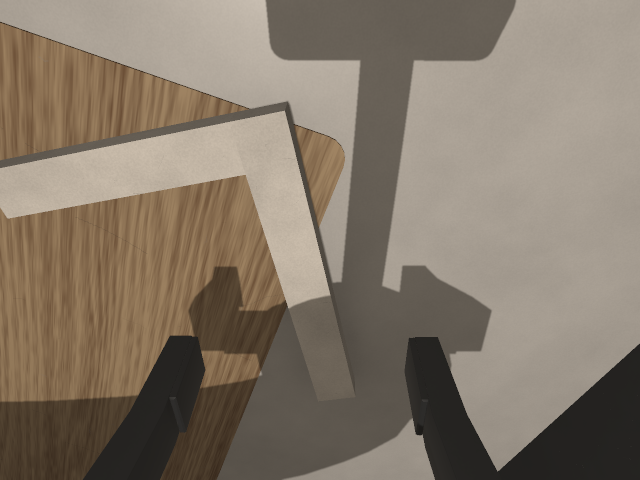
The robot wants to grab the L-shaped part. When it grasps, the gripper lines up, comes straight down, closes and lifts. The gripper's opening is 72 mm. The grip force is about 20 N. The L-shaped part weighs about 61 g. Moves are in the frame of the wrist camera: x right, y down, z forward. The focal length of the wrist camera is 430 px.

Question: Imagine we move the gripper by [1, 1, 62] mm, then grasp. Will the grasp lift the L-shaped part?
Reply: Yes
